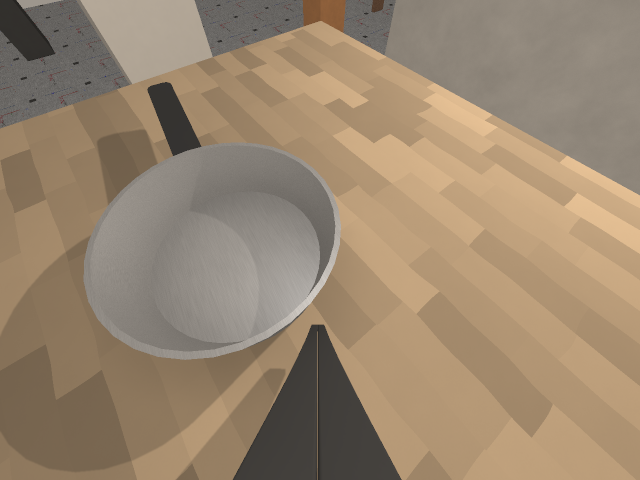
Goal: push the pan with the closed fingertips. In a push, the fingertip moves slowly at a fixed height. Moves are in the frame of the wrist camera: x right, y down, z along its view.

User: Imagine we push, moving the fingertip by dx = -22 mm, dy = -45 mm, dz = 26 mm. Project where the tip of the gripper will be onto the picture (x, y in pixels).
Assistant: (287, 250)

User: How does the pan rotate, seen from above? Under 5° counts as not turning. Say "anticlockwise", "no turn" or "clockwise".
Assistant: anticlockwise
